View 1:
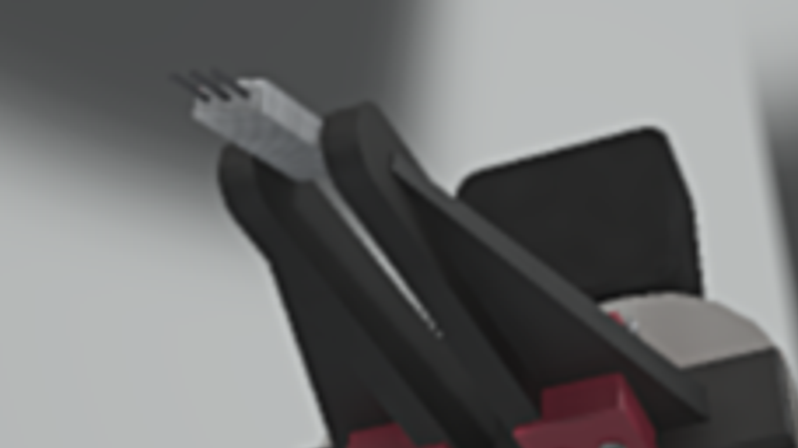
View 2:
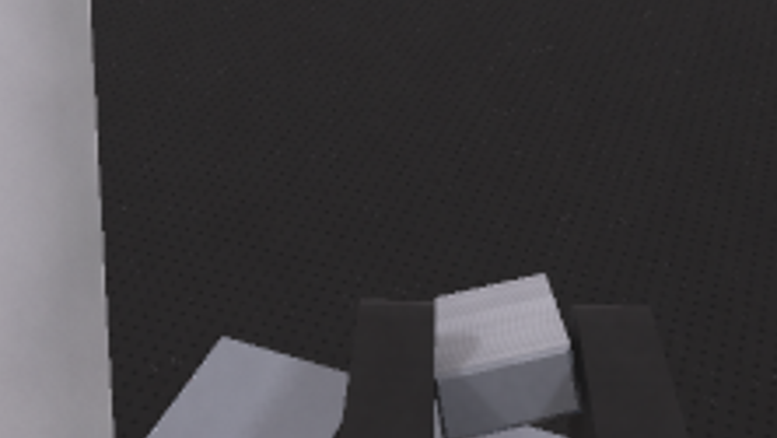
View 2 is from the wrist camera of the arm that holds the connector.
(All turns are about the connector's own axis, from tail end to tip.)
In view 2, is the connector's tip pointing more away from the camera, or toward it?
away

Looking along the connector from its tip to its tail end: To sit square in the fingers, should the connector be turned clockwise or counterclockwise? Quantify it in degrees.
12 degrees counterclockwise
